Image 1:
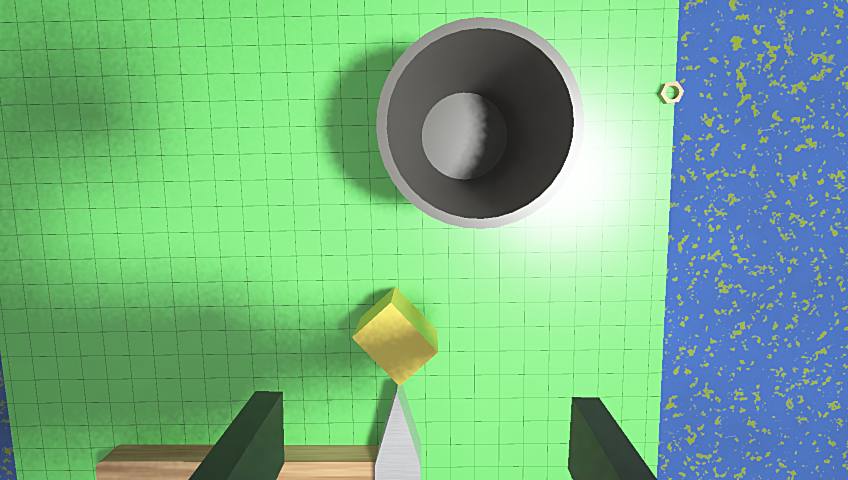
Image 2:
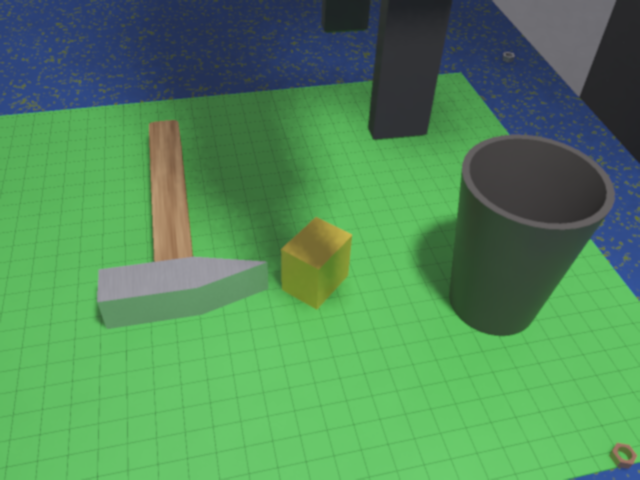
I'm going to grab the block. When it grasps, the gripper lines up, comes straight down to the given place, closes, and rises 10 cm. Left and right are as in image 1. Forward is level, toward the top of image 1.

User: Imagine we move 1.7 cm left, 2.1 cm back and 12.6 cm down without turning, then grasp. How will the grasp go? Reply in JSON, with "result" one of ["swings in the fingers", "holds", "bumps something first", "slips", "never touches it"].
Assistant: {"result": "holds"}

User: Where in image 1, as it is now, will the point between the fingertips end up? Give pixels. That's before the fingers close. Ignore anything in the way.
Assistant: (395, 345)

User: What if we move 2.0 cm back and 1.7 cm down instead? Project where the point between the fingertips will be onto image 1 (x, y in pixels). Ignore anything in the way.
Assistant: (426, 462)

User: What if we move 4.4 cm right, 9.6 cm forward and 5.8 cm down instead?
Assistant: (554, 85)
